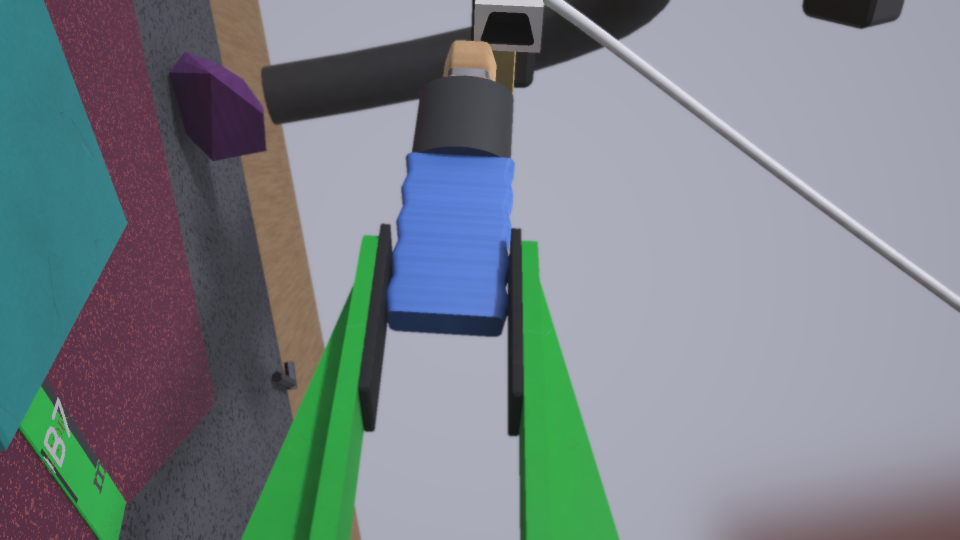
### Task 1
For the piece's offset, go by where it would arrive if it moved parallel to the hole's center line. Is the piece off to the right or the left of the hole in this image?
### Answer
The left
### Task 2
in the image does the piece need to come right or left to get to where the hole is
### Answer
right
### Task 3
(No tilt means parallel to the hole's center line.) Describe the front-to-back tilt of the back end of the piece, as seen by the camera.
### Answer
Leaning away from the camera
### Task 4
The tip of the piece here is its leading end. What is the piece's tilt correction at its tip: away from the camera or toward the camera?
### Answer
The tip needs 18° away from the camera.
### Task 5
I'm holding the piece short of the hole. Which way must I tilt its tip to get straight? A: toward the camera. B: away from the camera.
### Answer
B
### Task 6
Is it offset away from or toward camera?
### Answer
Away
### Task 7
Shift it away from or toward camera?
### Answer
Toward
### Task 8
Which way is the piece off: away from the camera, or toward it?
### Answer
away
